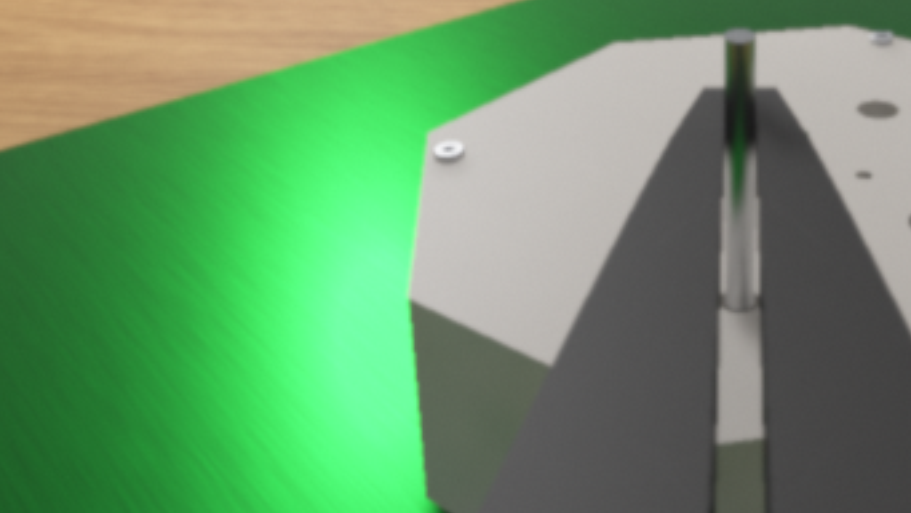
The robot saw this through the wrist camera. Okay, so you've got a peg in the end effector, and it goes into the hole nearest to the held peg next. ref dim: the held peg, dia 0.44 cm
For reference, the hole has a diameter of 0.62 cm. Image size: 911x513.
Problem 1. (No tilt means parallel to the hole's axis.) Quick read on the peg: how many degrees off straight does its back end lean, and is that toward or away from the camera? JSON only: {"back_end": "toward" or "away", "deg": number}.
{"back_end": "toward", "deg": 2}
